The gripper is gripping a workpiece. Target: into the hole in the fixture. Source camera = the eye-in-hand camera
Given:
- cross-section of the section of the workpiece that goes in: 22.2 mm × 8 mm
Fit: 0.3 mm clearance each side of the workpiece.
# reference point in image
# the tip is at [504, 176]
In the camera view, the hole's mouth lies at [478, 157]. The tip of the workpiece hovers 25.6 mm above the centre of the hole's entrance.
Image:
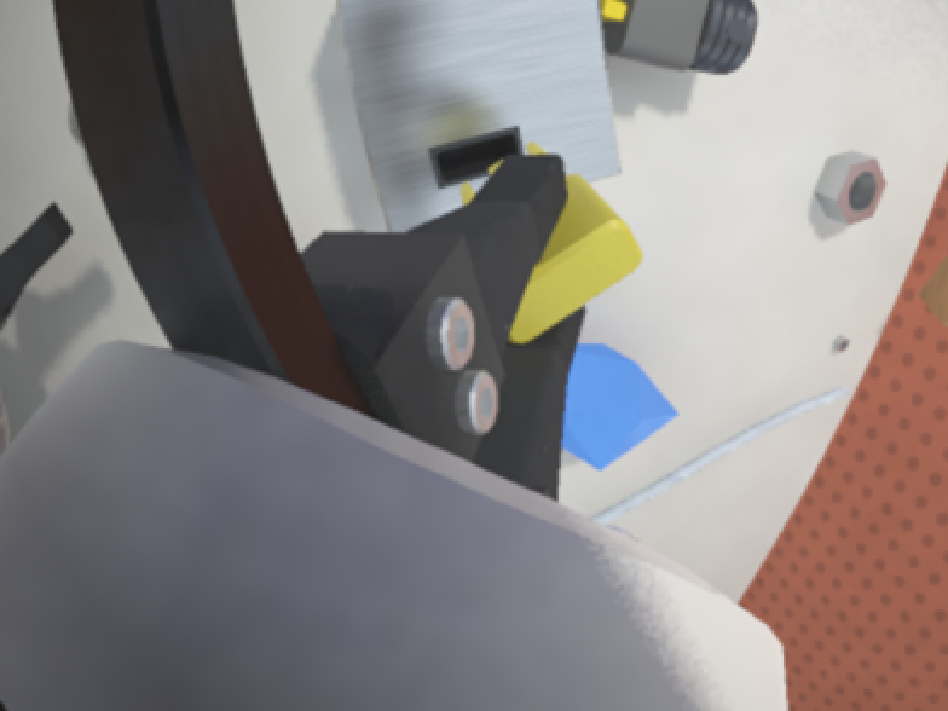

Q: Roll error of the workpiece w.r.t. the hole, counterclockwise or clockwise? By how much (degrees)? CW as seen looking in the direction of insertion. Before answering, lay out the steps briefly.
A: Across its tip, its midline runs from [468, 200] to [540, 154]
Matched to the hole, that would run from [463, 187] to [545, 166]
So it's rolled about 19° counterclockwise
=> Counterclockwise, 19°
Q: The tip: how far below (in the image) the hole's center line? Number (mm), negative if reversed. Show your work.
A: Tip at [504, 176], hole at [478, 157]
Gap along the axis ≈ 25.6 mm
Pushed straight in, it lands at [486, 153]
Its miss has a component of 3.1 px toward the top of the picture
Scale that way ≈ 3.58 px/mm
Offset = 3.1 / 3.58 = 0.9 mm
=> -0.9
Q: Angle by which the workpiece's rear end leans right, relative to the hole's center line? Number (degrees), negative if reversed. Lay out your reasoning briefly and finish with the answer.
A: Tip at [504, 176]
30 mm back along its center line: [537, 234]
If it were straight, that would be at [537, 218]
The difference has a component of 2.0 px left
At about 5.32 px/mm, that's 2.0 / 5.32 = 0.4 mm
Its rear end leans asin(0.4 / 30) = 1° that way, so its tip points right
=> -1
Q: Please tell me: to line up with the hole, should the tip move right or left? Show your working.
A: Tip at [504, 176], hole at [478, 157]
Gap along the axis ≈ 25.6 mm
Pushed straight in, it lands at [486, 153]
Its miss has a component of 8.1 px right
Scale that way ≈ 3.56 px/mm
Offset = 8.1 / 3.56 = 2.3 mm
=> Left
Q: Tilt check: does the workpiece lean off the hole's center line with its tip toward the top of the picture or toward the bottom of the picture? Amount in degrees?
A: Up, 6°
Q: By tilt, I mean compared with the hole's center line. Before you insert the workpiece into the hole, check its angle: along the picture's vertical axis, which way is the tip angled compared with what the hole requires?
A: Up
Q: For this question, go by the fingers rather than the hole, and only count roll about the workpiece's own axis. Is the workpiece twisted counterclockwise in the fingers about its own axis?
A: Yes
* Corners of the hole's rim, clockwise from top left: [435, 153], [514, 132], [520, 162], [442, 182]
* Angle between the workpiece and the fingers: 31°
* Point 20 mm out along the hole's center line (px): [491, 176]
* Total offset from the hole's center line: 2.4 mm
